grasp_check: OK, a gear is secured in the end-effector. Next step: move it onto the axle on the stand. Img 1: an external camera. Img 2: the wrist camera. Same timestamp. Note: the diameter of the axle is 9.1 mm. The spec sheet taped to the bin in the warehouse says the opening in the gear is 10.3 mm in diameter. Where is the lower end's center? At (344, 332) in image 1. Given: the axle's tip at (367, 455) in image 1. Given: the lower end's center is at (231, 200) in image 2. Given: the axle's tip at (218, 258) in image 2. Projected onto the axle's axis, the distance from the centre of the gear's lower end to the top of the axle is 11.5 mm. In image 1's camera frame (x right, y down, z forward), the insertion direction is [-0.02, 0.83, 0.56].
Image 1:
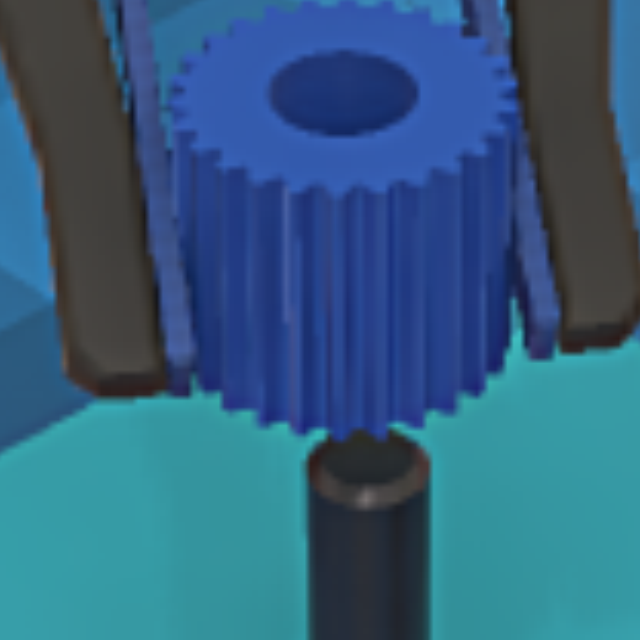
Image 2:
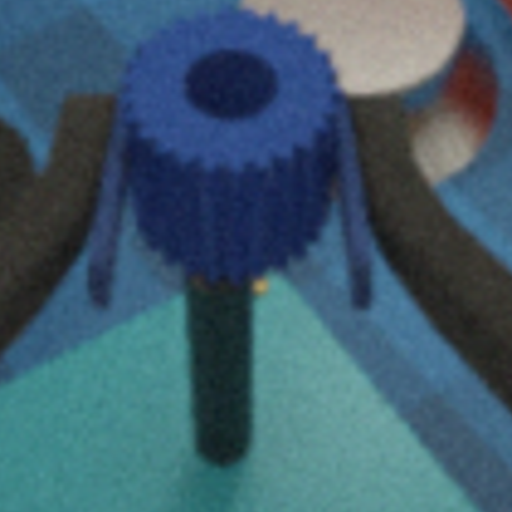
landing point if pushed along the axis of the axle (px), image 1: (345, 460)
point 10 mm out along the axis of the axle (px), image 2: (217, 209)
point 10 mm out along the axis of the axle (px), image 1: (367, 344)
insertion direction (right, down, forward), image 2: [0.00, 0.75, 0.66]
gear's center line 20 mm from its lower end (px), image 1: (342, 96)
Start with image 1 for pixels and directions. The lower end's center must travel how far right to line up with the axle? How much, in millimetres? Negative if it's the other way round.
2
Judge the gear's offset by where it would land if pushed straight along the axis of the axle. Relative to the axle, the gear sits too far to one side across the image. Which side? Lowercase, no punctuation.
left
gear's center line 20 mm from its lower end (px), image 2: (230, 85)
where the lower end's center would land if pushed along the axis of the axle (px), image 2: (232, 256)
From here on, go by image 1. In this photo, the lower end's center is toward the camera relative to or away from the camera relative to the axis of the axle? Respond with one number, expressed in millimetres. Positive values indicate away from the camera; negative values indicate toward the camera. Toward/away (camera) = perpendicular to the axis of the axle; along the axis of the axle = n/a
0
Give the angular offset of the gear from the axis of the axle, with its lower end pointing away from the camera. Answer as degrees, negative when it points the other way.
0
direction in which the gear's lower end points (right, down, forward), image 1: [-0.02, 0.83, 0.56]
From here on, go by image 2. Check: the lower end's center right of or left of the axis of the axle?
right
